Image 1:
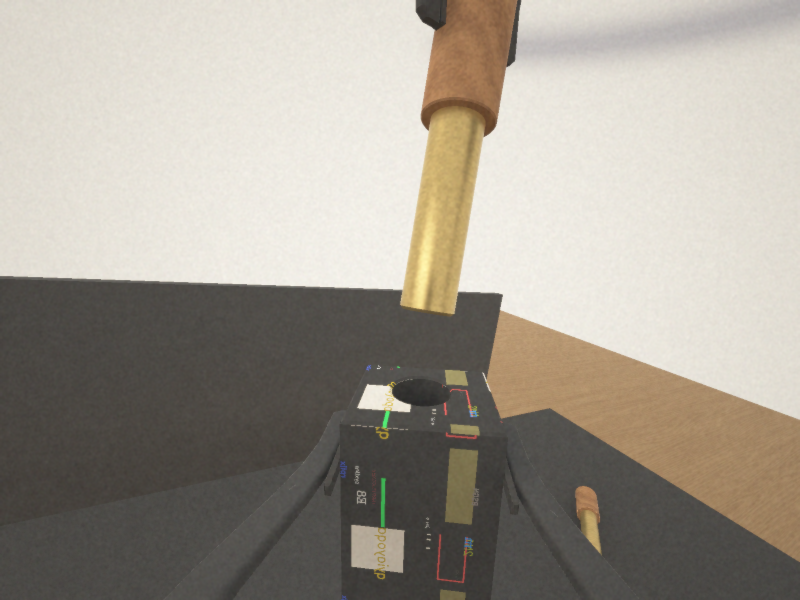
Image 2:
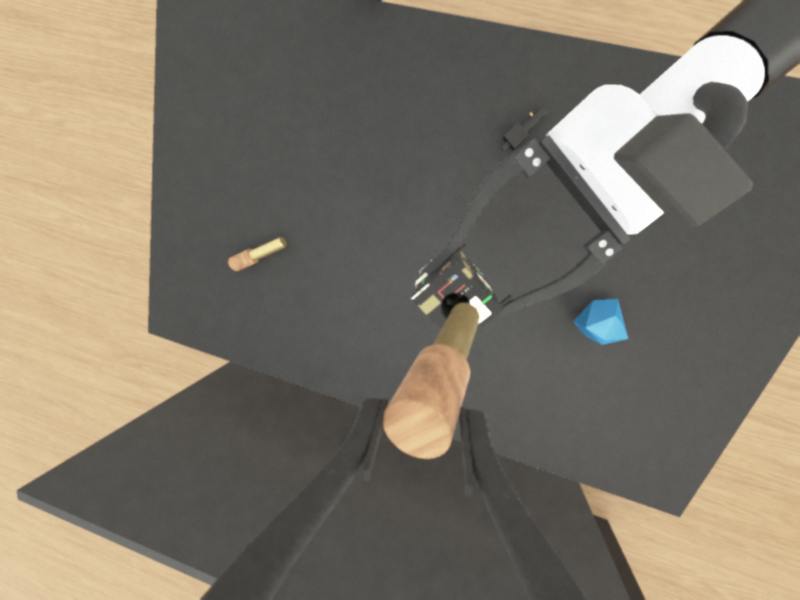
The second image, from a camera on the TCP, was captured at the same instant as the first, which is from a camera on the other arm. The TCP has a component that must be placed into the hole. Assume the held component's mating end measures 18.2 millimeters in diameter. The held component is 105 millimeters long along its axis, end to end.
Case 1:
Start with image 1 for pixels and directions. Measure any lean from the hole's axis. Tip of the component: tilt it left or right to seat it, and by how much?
Right by 7°
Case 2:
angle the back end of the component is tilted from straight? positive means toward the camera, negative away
-12°
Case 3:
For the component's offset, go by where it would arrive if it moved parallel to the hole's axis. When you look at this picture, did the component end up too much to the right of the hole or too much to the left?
right
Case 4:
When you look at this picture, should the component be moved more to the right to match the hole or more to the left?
left
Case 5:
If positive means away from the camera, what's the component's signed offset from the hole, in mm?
-7 mm
